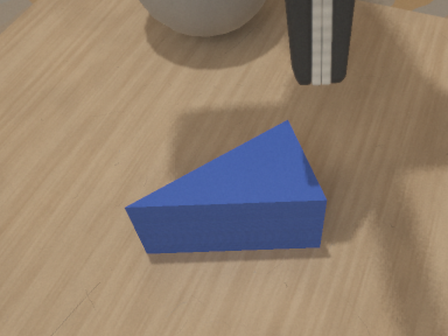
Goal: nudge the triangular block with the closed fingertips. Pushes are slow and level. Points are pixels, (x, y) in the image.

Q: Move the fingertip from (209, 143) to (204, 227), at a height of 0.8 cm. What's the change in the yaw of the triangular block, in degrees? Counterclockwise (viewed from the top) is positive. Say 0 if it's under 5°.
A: 31

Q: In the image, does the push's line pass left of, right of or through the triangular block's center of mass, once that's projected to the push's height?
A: Left of it

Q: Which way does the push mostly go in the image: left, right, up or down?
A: down
